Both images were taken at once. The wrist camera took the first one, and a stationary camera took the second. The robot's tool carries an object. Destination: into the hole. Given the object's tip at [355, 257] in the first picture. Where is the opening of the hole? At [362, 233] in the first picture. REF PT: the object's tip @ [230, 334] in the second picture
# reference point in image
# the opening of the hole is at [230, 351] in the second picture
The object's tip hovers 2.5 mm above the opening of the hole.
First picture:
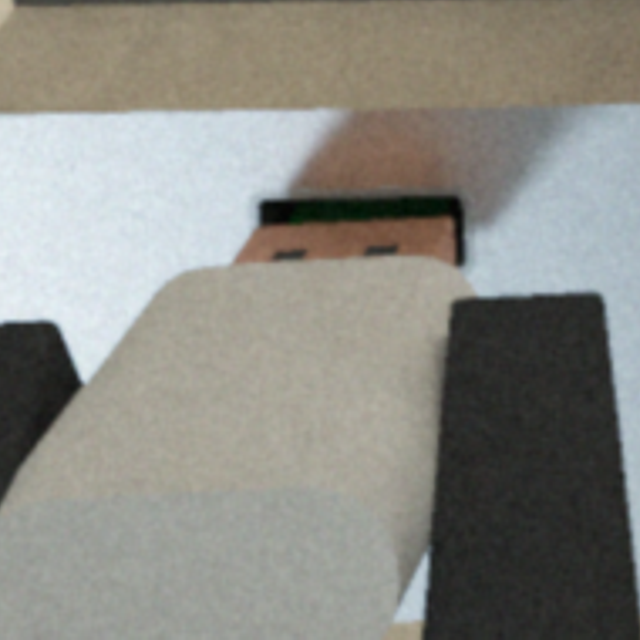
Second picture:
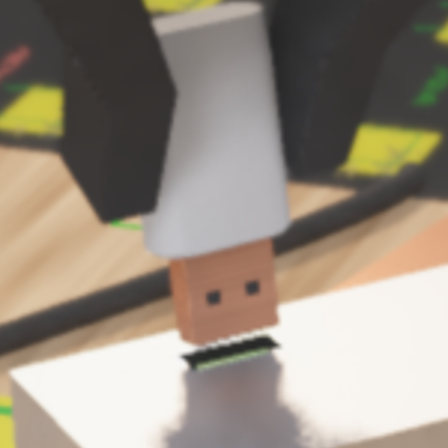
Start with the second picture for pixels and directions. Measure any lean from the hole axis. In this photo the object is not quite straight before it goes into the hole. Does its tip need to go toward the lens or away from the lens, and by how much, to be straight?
Away from the lens, 9°

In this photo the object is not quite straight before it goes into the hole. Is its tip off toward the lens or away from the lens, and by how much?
Toward the lens, 9°

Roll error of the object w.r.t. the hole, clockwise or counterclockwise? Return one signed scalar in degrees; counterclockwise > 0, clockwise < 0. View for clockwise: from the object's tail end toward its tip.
+2

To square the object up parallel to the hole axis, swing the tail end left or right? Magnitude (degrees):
Right, 4°

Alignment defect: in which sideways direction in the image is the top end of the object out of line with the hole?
Left

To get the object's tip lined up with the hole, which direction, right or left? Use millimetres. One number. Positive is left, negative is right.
0.0
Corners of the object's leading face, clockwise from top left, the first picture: [252, 226], [452, 216], [457, 288], [258, 298]
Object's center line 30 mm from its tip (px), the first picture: [239, 482]
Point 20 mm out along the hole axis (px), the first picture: [302, 422]
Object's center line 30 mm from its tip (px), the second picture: [200, 95]
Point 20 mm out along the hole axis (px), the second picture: [224, 200]
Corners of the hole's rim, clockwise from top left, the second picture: [174, 354], [267, 332], [285, 348], [192, 371]
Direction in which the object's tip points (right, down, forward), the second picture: [0.11, 0.97, 0.22]
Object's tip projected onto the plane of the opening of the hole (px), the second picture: [230, 352]
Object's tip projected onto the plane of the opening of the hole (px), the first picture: [361, 237]

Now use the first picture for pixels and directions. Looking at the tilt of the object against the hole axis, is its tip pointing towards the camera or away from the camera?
Away

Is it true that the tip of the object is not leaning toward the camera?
Yes
